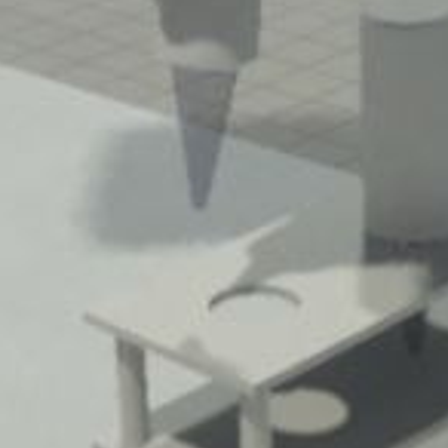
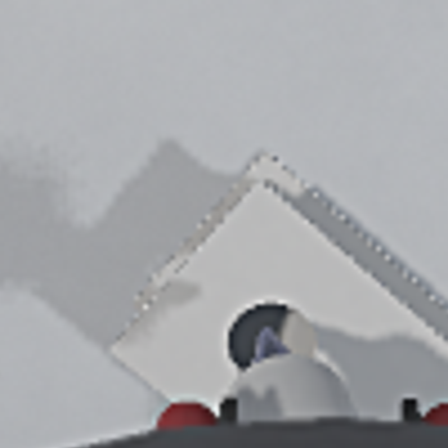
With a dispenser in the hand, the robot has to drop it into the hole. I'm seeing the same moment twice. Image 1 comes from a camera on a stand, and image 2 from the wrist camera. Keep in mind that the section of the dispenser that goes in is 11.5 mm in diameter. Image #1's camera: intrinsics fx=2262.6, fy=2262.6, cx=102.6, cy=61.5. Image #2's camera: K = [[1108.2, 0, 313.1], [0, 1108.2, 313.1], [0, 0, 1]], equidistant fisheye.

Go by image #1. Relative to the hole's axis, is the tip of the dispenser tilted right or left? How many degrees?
left, 5 degrees

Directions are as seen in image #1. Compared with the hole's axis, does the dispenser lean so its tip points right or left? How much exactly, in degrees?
left, 5 degrees

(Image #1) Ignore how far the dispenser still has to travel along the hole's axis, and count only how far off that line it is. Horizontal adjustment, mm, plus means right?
8.6 mm

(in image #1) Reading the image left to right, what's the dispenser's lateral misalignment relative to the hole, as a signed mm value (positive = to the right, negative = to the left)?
-8.6 mm

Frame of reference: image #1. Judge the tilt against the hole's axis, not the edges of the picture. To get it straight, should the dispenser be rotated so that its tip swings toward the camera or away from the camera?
Away from the camera

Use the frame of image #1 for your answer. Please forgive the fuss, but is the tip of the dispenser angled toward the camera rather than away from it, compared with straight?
Yes

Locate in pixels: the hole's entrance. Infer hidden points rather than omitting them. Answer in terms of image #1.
(254, 304)

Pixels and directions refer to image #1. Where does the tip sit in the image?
(199, 207)

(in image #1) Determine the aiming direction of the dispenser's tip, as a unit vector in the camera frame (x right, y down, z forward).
[-0.03, 0.98, 0.21]

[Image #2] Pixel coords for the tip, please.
(266, 334)

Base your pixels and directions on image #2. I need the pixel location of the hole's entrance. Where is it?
(272, 345)

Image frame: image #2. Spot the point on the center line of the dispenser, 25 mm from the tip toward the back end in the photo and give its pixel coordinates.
(285, 409)

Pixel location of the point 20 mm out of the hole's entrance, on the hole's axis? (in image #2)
(267, 390)

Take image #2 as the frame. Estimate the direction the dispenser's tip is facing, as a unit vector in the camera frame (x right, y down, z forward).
[-0.14, -0.39, 0.91]

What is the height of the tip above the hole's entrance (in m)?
0.0180 m

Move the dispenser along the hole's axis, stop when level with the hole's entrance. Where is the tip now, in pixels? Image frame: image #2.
(270, 298)

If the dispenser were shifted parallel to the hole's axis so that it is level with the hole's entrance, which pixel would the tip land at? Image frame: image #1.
(203, 305)

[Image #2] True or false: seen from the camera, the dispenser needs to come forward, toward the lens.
False

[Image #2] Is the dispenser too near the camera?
Yes
